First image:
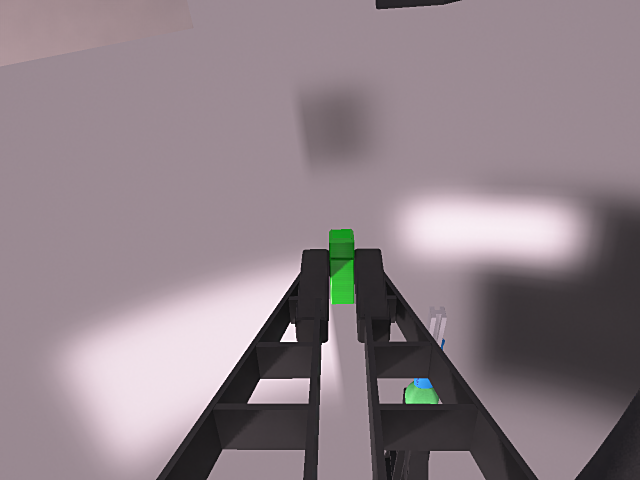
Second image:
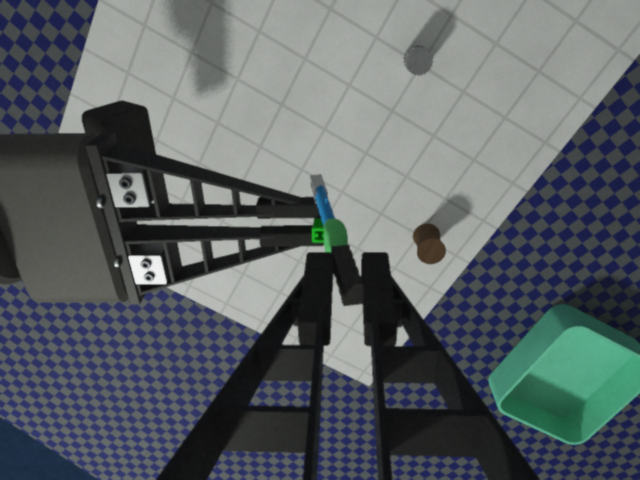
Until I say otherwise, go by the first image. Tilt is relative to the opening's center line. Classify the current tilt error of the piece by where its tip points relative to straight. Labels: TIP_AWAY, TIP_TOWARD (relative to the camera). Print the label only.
TIP_TOWARD
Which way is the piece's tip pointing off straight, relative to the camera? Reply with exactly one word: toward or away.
toward
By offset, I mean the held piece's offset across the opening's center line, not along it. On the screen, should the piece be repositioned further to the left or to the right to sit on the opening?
It should be repositioned further to the left.
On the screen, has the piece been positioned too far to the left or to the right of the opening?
It has been positioned too far to the right.
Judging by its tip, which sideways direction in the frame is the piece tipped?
Right
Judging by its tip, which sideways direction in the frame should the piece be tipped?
Left
